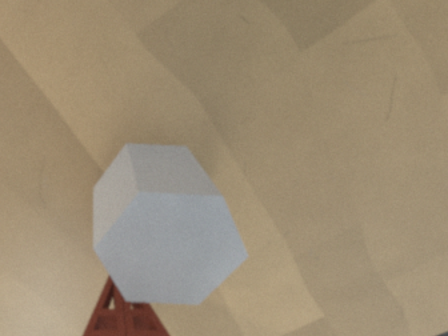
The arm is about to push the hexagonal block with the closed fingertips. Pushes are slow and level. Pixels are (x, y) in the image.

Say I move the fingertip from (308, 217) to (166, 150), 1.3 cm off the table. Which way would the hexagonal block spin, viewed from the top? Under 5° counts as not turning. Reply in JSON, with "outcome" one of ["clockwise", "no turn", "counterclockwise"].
{"outcome": "counterclockwise"}
